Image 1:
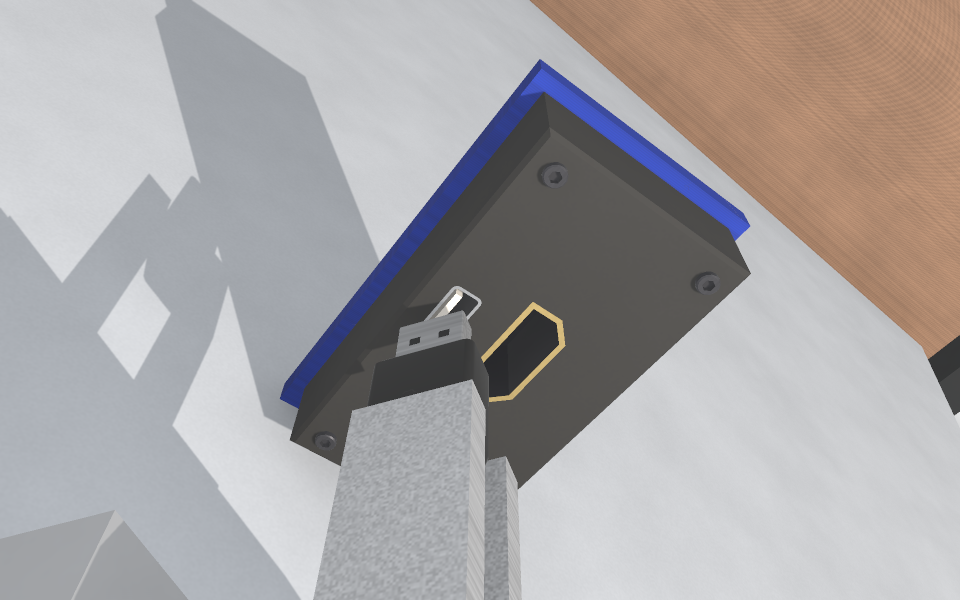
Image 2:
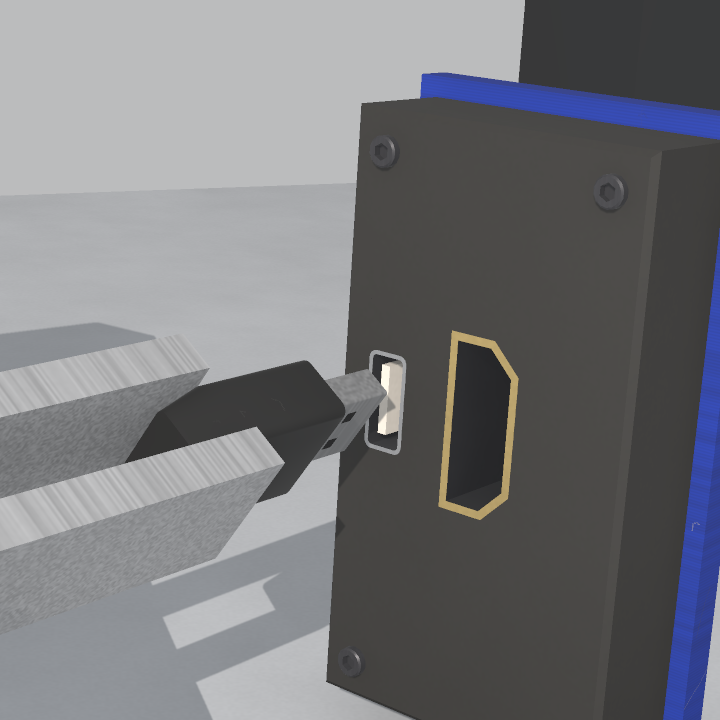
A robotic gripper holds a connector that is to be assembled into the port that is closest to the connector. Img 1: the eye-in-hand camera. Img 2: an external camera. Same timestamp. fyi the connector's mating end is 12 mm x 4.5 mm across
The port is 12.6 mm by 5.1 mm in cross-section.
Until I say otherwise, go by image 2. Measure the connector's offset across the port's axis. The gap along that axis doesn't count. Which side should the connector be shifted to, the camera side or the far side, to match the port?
The camera side, 2.0 mm.

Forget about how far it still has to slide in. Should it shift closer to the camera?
Yes

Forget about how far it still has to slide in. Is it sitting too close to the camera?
No

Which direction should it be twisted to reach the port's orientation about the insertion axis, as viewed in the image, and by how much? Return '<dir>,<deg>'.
counterclockwise,35

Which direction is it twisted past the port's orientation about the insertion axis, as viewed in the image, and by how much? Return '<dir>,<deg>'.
clockwise,35

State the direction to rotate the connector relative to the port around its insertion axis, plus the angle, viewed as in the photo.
counterclockwise, 35°
